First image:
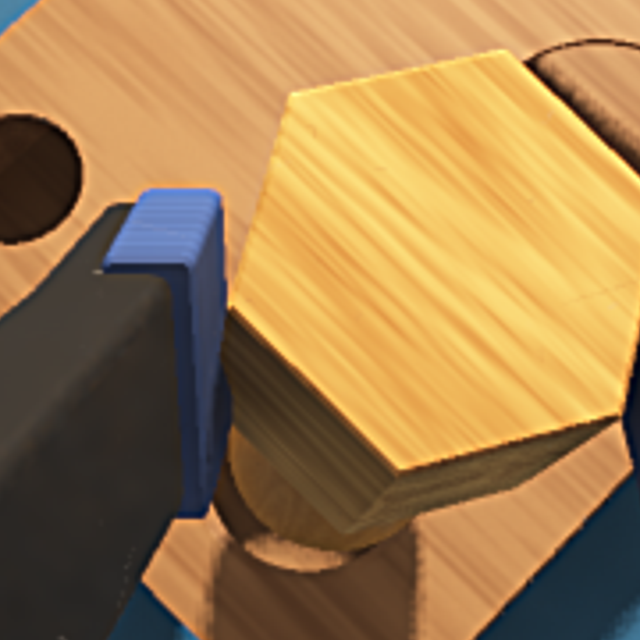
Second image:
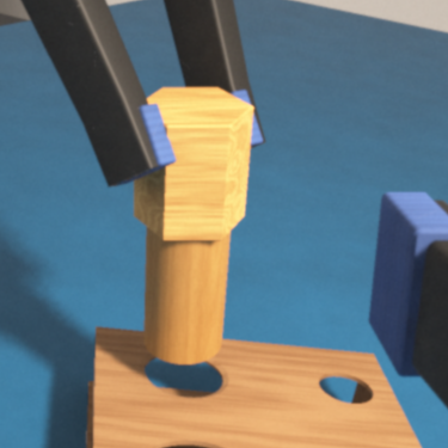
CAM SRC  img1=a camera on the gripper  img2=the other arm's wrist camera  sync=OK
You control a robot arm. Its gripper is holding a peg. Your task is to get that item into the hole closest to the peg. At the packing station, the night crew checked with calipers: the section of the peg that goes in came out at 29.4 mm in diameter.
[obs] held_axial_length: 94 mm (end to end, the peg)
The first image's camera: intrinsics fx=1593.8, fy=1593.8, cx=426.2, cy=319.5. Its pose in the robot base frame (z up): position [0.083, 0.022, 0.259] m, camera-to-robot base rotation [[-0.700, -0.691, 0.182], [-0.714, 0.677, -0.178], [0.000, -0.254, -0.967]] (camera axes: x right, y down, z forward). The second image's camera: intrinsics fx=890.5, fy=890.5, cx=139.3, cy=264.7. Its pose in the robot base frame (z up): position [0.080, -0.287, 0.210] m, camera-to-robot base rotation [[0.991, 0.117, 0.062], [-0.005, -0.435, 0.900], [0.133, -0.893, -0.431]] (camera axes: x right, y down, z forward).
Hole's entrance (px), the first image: (309, 464)
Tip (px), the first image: (335, 444)
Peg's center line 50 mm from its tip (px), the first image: (383, 367)
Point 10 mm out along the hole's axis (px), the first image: (304, 452)
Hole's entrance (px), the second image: (184, 372)
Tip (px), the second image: (182, 340)
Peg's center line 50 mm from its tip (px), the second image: (188, 224)
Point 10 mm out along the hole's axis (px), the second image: (188, 350)
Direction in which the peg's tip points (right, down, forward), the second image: [-0.01, 0.85, 0.53]
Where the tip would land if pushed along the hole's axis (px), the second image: (176, 376)
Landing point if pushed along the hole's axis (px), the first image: (341, 464)
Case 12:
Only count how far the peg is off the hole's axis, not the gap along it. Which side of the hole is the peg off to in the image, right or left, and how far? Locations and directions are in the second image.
Left, 3 mm
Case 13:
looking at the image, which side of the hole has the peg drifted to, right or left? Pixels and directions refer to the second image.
left
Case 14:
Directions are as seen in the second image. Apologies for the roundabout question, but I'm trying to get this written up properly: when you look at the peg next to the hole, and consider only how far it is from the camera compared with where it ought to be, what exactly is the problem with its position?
It's too close to the camera
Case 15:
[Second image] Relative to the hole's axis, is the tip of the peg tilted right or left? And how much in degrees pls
Right, 6 degrees
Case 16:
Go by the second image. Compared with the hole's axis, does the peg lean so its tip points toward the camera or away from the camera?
Away
